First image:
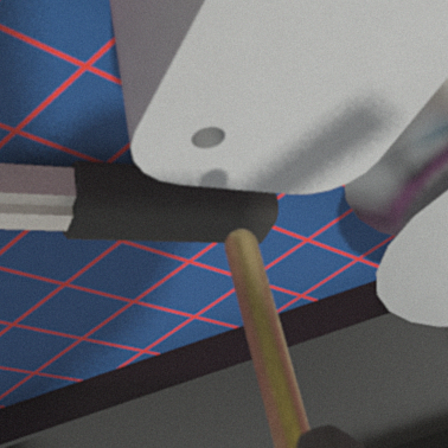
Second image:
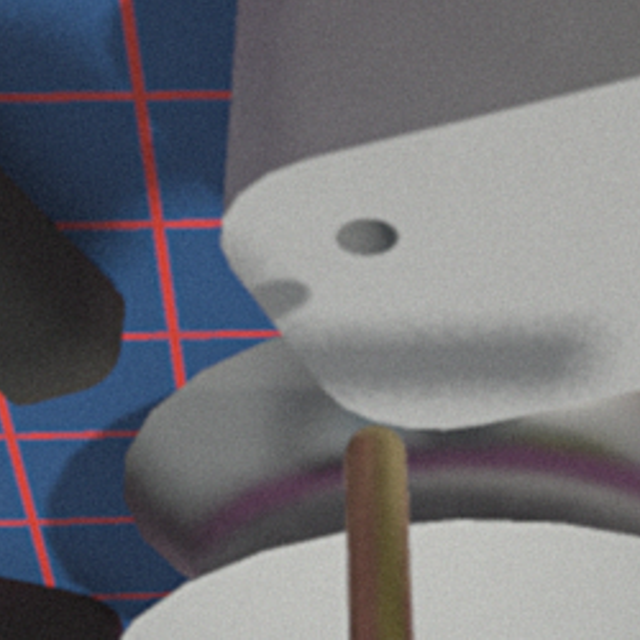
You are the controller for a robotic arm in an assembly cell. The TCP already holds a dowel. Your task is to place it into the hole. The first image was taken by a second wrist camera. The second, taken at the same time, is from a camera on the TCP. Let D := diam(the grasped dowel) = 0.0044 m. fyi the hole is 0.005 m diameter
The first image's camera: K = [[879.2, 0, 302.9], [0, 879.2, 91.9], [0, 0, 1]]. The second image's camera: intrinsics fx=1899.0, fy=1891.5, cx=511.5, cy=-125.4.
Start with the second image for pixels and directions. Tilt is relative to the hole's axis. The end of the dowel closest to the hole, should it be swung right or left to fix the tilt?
It should be swung right.

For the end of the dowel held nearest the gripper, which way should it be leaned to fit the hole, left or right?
left

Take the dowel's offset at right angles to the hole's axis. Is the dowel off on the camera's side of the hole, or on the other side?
the other side
